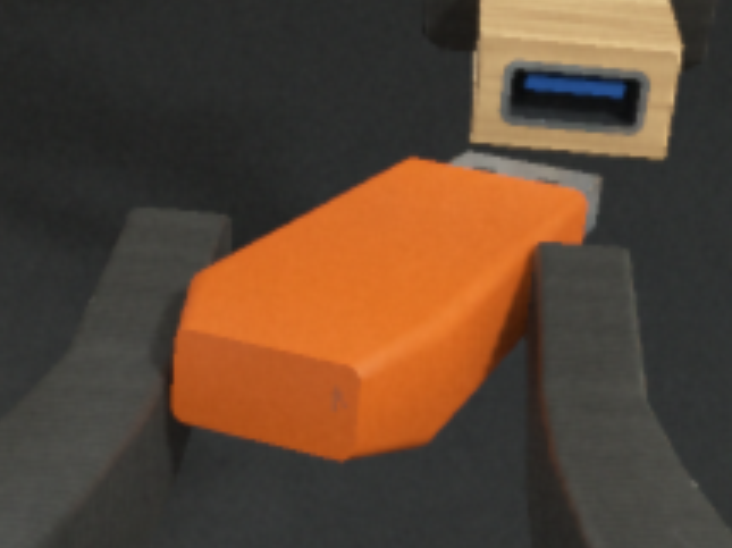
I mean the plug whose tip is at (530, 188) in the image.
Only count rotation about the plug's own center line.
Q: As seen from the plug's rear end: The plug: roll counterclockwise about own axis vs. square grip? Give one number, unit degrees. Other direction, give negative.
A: -1.9
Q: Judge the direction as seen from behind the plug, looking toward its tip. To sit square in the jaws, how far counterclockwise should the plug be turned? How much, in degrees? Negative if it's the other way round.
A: 1.9
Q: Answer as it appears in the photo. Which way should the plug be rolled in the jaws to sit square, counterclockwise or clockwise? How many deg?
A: counterclockwise, 1.9°
